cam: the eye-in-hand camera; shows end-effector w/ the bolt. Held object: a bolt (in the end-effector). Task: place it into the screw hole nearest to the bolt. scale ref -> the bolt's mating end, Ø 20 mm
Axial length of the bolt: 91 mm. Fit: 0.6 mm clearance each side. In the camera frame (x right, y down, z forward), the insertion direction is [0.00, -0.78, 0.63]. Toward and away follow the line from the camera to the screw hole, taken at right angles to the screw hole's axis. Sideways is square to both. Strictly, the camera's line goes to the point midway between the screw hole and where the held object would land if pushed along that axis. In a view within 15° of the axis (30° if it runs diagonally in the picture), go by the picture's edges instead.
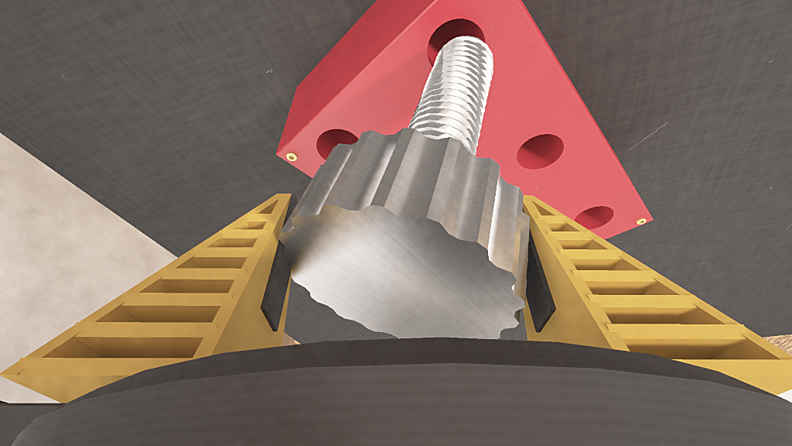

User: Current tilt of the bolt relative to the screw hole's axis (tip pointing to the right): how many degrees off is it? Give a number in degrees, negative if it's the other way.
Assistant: +15
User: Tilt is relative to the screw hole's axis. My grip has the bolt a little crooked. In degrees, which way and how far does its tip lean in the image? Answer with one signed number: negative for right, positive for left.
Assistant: -15°
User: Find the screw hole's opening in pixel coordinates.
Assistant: (456, 49)
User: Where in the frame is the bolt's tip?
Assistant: (465, 63)
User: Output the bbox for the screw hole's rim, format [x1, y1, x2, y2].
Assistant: [427, 18, 485, 76]
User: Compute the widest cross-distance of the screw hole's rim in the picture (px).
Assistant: 62
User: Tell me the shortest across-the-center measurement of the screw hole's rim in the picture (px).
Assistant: 54
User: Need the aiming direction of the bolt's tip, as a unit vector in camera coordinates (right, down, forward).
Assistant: [0.27, -0.75, 0.61]
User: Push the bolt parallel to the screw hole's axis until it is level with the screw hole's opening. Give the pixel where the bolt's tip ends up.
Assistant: (461, 48)
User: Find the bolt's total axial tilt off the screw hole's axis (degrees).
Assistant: 16
